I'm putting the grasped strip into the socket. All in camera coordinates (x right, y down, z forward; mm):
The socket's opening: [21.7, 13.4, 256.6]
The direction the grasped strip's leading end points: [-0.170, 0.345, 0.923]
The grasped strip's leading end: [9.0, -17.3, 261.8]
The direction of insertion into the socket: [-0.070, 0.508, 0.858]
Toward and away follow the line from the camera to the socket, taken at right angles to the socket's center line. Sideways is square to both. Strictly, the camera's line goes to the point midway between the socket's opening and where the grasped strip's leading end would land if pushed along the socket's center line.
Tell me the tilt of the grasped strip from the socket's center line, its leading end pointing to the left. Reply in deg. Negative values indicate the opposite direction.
8
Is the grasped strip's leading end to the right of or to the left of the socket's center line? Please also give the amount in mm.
Left, 19.7 mm
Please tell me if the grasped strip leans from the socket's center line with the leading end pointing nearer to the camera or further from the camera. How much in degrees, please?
Further, 9°
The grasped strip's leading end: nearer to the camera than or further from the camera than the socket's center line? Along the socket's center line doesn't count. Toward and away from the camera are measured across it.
Further
